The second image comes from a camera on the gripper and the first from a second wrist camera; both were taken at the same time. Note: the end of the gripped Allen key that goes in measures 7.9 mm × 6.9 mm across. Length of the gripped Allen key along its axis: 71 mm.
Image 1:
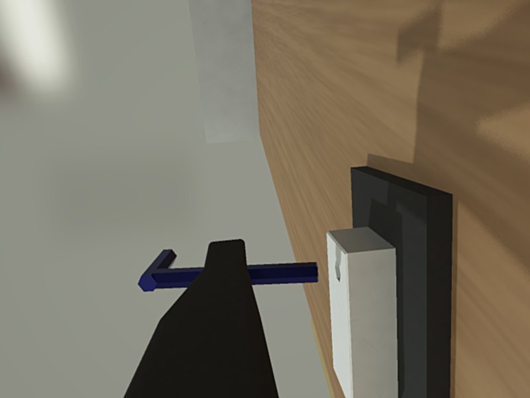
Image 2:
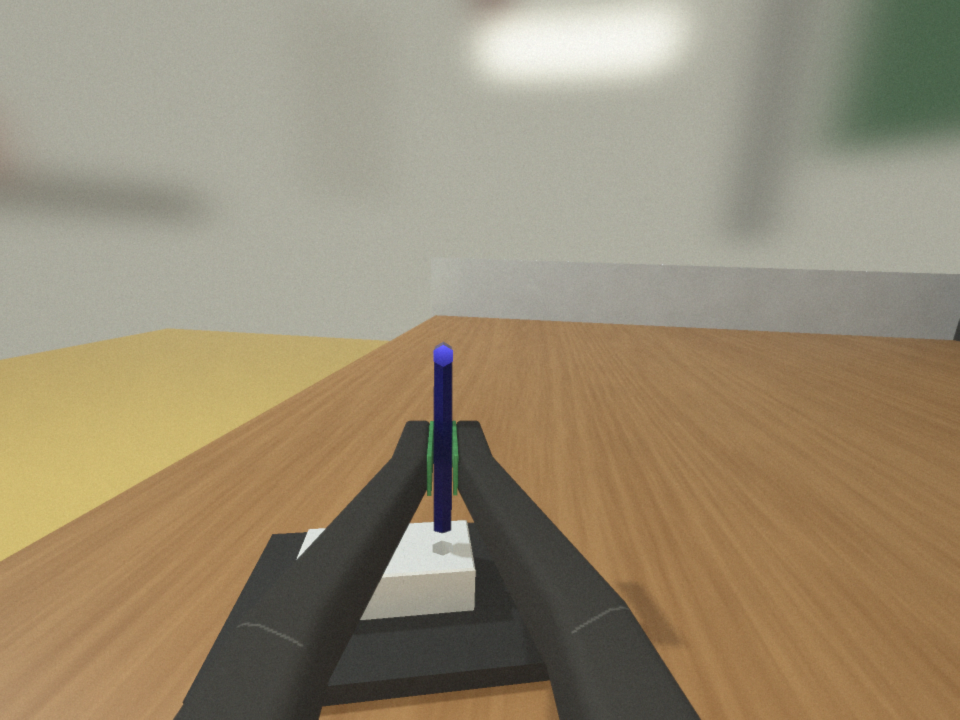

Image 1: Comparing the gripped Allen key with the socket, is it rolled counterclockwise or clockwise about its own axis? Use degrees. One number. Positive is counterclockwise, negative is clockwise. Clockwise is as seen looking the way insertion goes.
-3.1
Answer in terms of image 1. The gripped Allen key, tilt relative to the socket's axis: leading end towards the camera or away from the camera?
towards
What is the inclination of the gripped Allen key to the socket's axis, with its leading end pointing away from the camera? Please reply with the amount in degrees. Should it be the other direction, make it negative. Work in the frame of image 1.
-8.2
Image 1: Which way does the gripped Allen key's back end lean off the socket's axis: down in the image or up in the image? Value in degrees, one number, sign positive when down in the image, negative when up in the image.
-3.6
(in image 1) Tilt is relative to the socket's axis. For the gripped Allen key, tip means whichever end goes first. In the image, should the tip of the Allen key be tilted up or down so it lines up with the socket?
up
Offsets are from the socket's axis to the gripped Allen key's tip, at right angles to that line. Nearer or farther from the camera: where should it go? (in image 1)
nearer
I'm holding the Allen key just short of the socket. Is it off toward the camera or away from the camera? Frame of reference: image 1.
It's off away from the camera.
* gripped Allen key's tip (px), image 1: (317, 272)
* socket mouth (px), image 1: (337, 270)
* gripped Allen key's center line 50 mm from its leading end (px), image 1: (191, 277)
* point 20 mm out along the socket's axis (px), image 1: (286, 276)
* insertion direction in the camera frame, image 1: [0.99, -0.09, 0.06]
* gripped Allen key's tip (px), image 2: (442, 529)
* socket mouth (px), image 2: (442, 547)
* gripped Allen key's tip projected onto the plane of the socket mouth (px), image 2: (442, 546)
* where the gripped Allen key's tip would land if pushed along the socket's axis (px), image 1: (337, 270)
